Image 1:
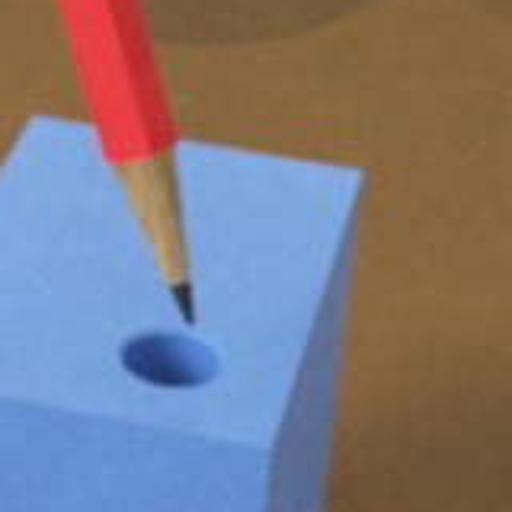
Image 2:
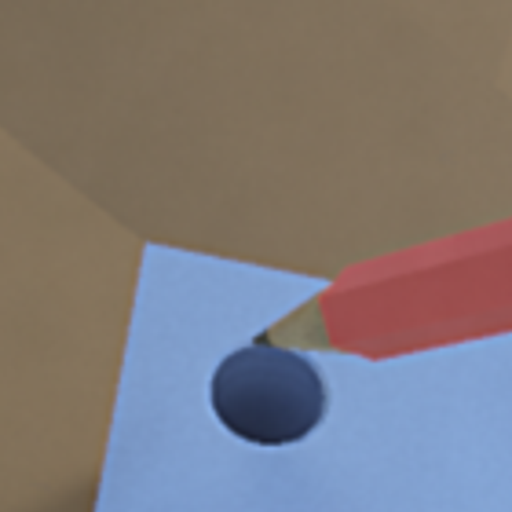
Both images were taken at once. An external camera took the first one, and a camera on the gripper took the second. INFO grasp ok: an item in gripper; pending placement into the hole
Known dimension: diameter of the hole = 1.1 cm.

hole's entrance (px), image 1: (173, 357)
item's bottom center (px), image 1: (191, 324)
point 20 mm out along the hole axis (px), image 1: (186, 200)
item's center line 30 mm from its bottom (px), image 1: (115, 61)
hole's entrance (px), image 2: (268, 392)
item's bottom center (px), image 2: (256, 340)
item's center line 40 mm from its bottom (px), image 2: (490, 281)
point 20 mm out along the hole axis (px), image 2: (293, 303)
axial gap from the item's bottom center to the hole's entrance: 6.2 mm
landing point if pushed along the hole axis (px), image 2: (249, 367)
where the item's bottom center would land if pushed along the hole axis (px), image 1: (187, 371)
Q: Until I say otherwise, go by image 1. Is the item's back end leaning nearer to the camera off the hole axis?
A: no
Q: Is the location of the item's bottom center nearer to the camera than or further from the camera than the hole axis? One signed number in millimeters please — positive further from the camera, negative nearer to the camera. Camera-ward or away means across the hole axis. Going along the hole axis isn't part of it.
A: -2.7
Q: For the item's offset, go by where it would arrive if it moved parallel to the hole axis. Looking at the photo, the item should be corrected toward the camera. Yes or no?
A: No
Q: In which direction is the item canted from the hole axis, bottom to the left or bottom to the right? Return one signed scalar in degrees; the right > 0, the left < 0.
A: +20
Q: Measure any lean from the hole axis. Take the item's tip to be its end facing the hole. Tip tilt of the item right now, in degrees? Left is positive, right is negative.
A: -20°
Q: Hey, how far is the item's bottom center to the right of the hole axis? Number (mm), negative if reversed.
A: +1.7
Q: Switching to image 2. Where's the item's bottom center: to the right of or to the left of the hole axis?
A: left
